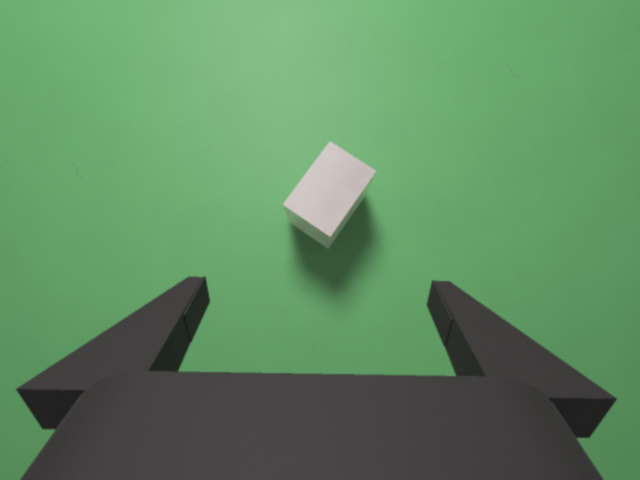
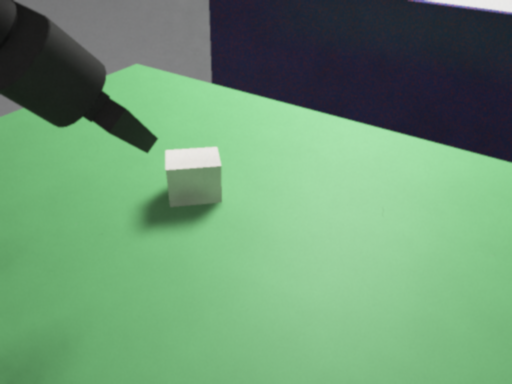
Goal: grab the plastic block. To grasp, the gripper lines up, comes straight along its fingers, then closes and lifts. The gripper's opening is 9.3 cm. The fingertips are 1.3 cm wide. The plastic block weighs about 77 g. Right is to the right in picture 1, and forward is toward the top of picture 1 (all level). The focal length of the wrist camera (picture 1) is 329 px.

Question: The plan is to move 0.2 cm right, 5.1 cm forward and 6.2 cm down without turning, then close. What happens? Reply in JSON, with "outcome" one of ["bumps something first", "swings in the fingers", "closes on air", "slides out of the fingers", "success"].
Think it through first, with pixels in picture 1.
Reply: Open fingertips: (249, 211) and (395, 214)
Their height above the table: 4.2 cm
Way in: clear.
The fingers overlap it by 1.0 cm from their tips.
They meet a corner or a slope.
That's too steep for friction to hold.
Answer: {"outcome": "slides out of the fingers"}

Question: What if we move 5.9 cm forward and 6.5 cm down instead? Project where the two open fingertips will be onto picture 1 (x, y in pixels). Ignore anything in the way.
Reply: (246, 201) and (390, 204)

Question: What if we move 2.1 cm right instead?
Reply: (257, 288) and (477, 292)

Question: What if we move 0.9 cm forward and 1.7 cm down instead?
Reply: (220, 270) and (416, 273)

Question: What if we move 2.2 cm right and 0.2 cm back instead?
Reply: (259, 294) and (480, 297)

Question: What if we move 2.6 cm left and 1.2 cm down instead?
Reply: (159, 290) and (364, 293)

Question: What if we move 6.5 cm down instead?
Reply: (243, 293) and (394, 295)

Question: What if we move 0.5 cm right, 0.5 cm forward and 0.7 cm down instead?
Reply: (224, 277) and (433, 280)
